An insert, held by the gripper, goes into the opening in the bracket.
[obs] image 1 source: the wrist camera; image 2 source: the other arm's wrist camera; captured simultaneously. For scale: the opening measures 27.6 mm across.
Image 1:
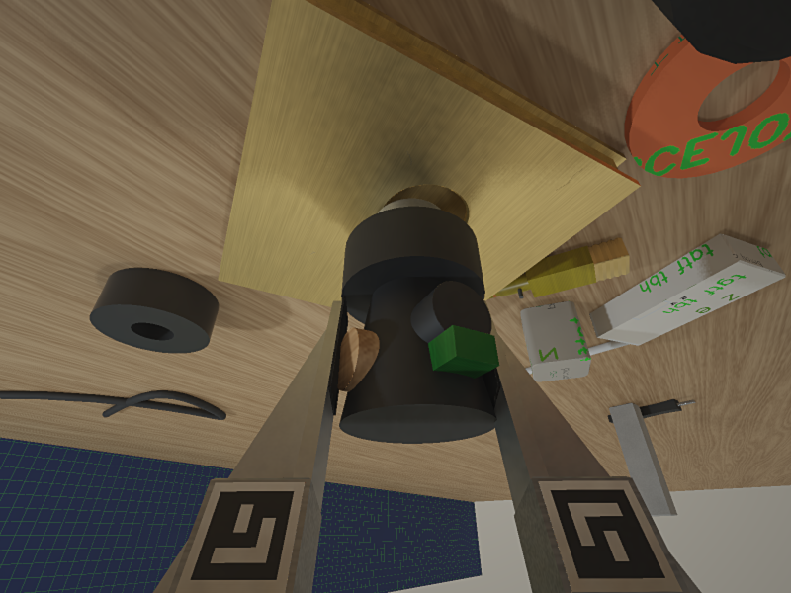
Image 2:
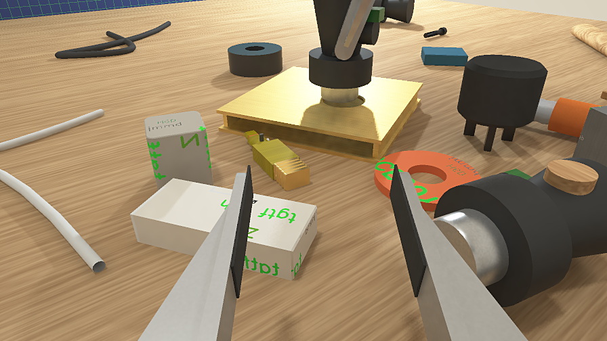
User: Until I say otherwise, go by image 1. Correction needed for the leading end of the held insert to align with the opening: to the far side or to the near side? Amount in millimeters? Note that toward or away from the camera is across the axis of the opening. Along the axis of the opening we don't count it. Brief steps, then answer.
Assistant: Image 1: tip at (409, 225), opening at (424, 219)
Image 2: tip at (339, 96), opening at (343, 99)
Let g be the gap along the axis, d the offset away from image 1's camera, and s the offset to the right in image 1
s ≈ -4.9 mm
In image 1 it looks 1.6 mm out along the axis: 0.72 g + 0.7 d + 0.02 s = 1.6
In image 2 it looks 1.9 mm out along the axis: 0.94 g - 0.07 d - 0.34 s = 1.9
Solving: g = 0.4 mm, d = 2.0 mm
Answer: Near side, 2.0 mm
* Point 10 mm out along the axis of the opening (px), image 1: (426, 242)
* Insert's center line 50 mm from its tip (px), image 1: (415, 367)
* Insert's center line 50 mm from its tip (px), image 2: (342, 19)
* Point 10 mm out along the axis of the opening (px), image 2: (344, 85)
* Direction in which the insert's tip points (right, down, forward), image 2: [0.01, 0.87, 0.50]
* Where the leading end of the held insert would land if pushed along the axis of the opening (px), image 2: (339, 97)
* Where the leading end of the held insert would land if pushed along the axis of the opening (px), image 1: (409, 224)
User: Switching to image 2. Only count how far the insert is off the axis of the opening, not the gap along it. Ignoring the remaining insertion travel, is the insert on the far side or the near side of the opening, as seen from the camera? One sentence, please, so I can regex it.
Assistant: It is on the far side.
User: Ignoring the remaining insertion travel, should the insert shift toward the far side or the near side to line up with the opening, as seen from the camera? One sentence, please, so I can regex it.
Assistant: It should shift toward the near side.
